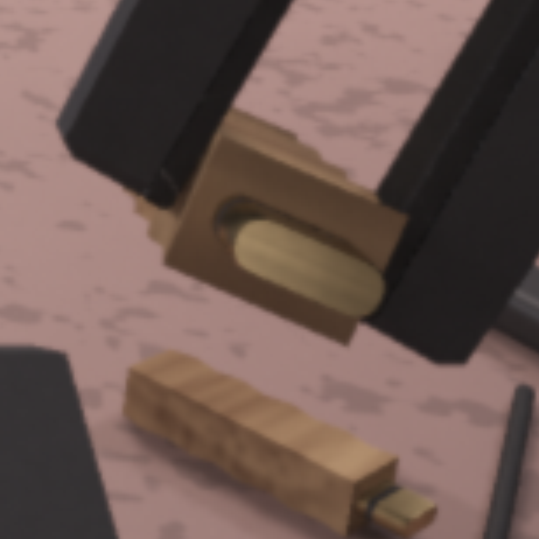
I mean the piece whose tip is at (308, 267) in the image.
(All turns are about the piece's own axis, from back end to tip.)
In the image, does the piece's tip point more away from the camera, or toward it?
Toward
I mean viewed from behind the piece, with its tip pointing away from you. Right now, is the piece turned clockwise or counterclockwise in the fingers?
Clockwise
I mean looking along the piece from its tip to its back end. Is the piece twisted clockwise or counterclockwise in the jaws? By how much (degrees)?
Counterclockwise, 6°
